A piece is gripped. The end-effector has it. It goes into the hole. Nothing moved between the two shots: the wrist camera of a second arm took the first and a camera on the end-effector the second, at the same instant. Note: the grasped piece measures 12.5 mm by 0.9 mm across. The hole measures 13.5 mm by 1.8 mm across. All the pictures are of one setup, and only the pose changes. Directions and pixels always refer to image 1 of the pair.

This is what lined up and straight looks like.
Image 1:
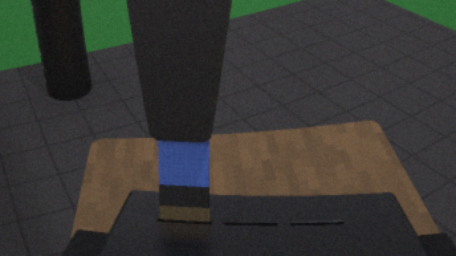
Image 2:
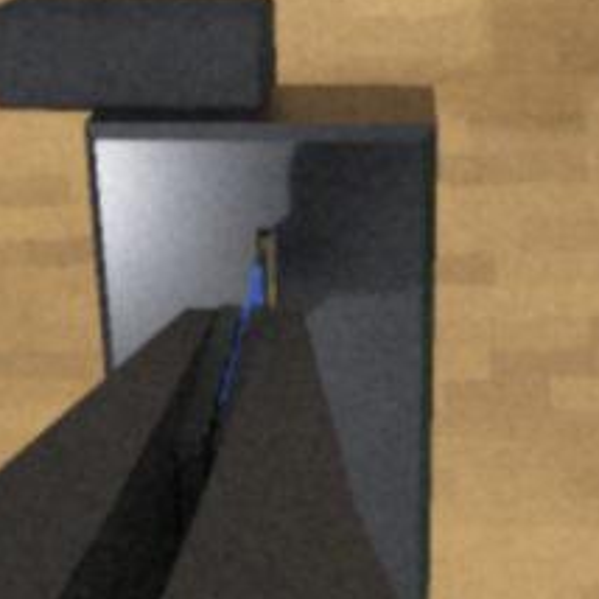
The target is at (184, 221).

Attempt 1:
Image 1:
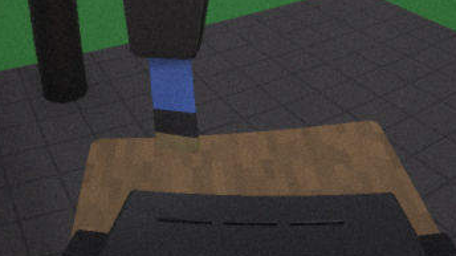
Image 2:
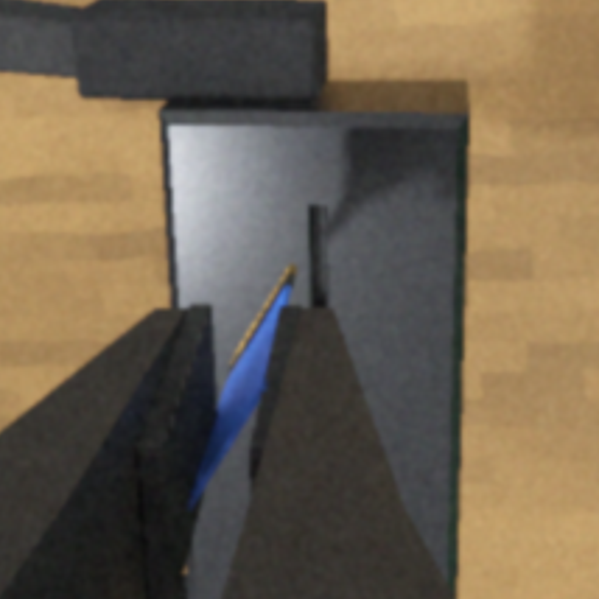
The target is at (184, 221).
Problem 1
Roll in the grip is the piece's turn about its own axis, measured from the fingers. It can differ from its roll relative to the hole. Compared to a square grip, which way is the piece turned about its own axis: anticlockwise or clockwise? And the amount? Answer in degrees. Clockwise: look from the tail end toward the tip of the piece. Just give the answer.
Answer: Clockwise, 32°
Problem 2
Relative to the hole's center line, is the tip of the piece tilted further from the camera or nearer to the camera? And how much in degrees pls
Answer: Nearer, 3°

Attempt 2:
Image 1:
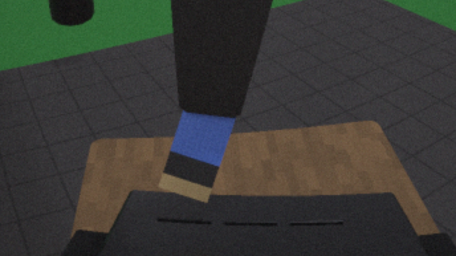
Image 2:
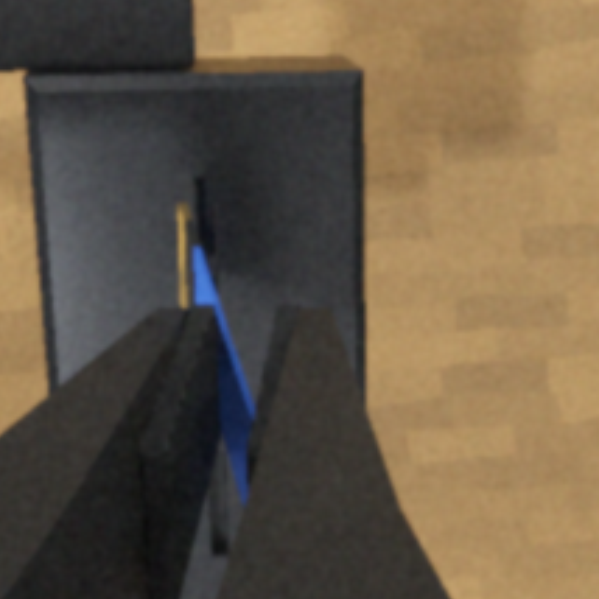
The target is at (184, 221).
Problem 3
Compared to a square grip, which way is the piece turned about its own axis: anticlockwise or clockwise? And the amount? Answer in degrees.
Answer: Clockwise, 3°
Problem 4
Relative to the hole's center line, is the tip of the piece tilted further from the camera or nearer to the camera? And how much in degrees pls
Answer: Nearer, 6°

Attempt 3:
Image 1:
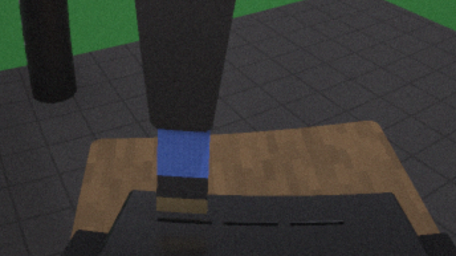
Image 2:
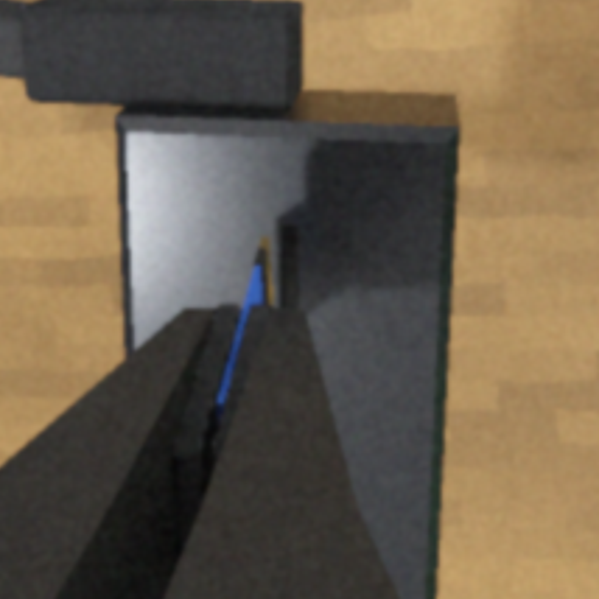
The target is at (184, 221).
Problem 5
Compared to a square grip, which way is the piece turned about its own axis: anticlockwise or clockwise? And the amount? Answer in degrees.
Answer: Anticlockwise, 1°
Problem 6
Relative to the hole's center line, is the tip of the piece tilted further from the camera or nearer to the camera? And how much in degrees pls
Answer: Nearer, 1°

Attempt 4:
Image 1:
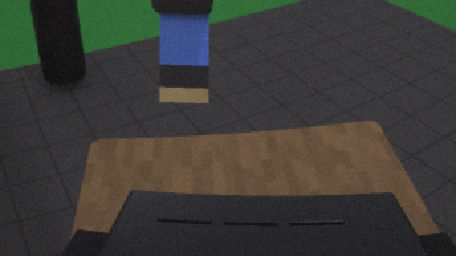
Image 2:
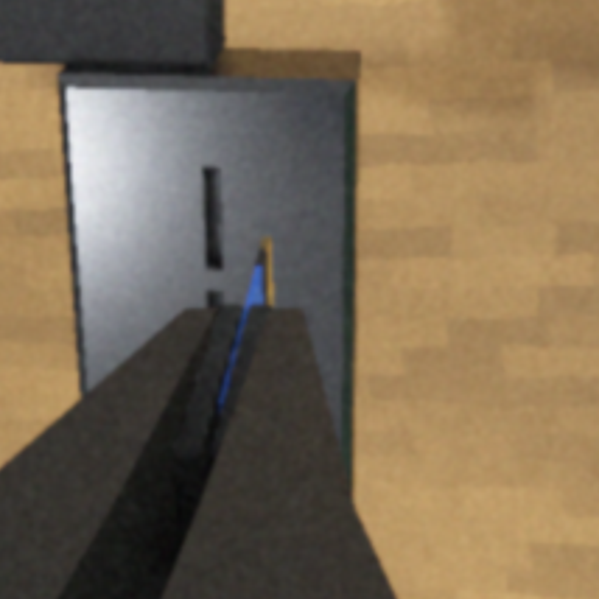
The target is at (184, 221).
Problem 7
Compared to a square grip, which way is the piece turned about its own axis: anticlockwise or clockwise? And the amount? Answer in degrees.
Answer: 0°
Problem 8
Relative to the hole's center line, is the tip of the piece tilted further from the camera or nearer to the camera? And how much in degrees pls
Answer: 0°

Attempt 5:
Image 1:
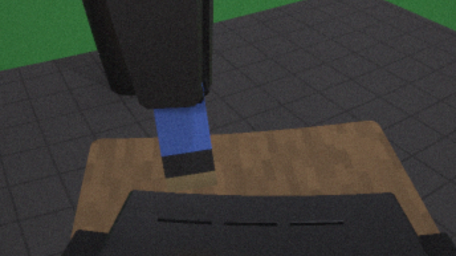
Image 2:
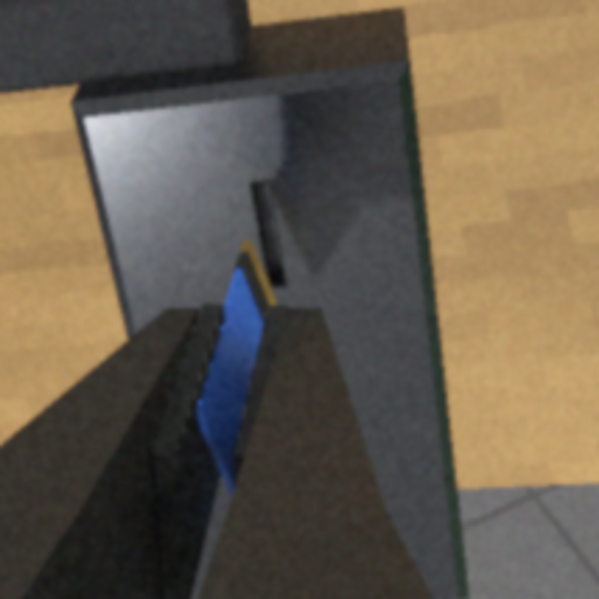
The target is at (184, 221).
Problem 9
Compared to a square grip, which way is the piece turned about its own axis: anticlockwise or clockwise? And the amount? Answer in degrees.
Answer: Anticlockwise, 19°
